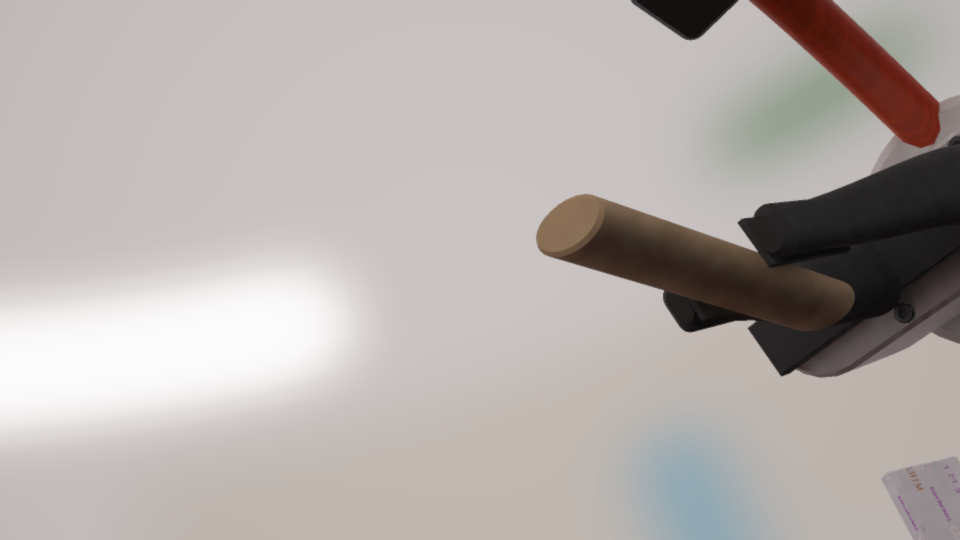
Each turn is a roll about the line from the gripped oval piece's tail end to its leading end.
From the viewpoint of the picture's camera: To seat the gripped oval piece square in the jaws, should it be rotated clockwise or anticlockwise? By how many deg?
anticlockwise, 22°

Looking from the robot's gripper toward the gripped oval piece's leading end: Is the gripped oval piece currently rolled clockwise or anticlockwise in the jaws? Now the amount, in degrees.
anticlockwise, 22°

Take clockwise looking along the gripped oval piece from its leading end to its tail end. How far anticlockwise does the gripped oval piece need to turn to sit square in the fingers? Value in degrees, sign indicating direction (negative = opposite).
+22
